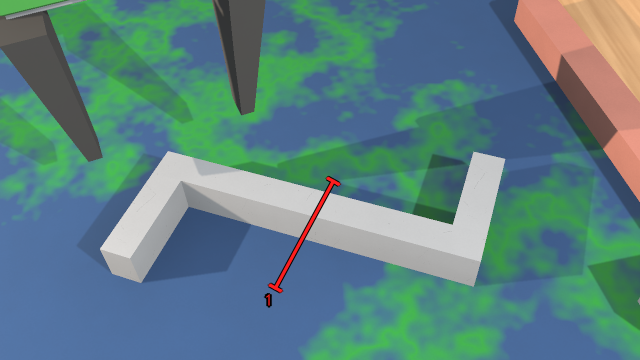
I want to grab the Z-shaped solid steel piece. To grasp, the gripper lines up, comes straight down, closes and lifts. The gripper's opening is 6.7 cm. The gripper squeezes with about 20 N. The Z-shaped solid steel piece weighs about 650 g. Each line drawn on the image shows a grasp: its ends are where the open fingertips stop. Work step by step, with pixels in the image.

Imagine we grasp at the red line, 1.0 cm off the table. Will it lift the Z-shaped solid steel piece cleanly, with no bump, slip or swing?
Open fingertips: [275, 288] and [333, 181]
Way in: clear.
The fingers overlap it by 1.0 cm from their tips.
Width at the pads: 1.6 cm
Once gripped, the pads press on it head-on.
Weight: about 650 g
Center of mass: [312, 215], 0.1 cm horizontally from the middle of where it's gripped
The pads can hold that.
Answer: Yes.
